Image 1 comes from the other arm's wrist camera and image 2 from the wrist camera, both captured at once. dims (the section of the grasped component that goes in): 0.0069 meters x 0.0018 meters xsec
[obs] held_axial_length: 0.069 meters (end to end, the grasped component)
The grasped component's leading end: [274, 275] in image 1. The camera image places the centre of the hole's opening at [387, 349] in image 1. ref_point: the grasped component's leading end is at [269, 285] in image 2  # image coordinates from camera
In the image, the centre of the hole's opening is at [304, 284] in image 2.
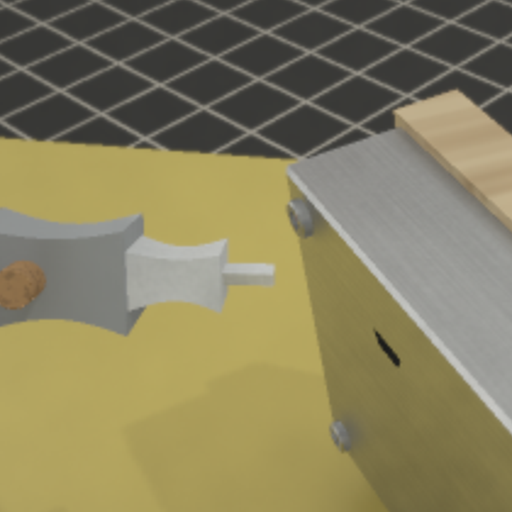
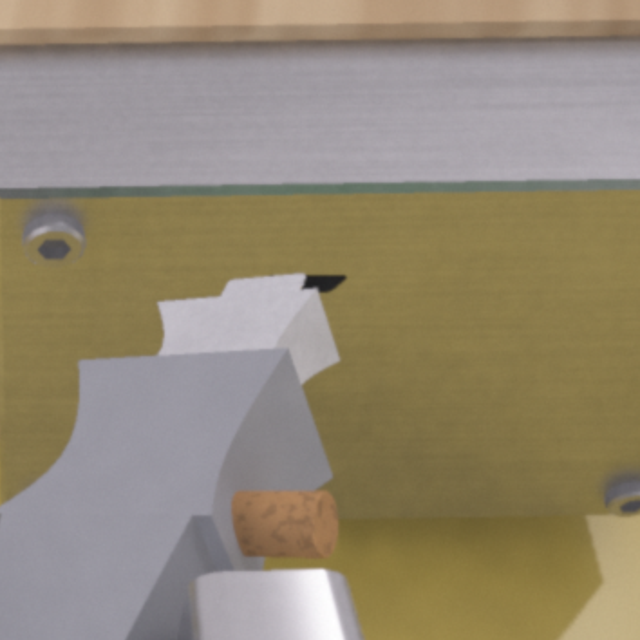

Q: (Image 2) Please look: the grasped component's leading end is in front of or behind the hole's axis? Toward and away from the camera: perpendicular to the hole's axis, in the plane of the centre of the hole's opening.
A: in front

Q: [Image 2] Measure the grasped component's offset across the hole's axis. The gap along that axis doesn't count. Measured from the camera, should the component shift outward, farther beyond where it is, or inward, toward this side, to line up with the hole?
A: Outward

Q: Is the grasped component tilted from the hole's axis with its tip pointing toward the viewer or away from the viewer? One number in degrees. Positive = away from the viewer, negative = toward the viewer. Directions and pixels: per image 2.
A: 15.7

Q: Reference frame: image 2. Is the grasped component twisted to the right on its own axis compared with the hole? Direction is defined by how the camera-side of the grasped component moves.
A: no

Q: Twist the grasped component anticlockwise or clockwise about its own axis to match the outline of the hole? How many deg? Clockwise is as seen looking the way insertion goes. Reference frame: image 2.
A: 26.3° clockwise

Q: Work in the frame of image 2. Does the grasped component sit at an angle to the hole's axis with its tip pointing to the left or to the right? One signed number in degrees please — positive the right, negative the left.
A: 21.3

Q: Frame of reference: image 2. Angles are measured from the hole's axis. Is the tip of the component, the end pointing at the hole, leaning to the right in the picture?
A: Yes

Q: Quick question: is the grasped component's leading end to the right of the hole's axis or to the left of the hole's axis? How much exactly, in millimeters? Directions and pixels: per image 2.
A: 3 mm left

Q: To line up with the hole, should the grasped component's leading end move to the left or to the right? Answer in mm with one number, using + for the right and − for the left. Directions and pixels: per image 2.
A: 3

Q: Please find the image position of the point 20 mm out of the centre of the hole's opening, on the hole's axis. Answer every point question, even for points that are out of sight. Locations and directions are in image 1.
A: [252, 407]

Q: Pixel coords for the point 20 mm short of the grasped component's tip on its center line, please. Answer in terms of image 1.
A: [110, 271]

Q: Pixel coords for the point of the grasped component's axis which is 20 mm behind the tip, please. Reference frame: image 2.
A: [191, 444]

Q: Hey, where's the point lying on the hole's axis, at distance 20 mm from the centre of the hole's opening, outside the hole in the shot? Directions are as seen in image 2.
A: [332, 458]

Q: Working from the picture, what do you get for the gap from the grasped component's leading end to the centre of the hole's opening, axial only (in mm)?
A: 11

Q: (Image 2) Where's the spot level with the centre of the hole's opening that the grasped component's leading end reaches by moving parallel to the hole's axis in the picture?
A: [255, 184]

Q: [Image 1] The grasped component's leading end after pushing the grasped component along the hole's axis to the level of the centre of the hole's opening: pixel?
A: [354, 245]

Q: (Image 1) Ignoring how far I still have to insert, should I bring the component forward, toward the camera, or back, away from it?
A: I should bring it back.
